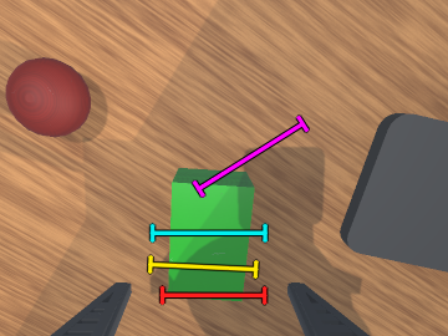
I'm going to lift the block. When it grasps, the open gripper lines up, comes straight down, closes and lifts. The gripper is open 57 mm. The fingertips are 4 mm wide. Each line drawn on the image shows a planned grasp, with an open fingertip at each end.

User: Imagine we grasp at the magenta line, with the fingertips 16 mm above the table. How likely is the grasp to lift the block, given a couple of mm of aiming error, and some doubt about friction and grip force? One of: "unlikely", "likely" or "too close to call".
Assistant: unlikely
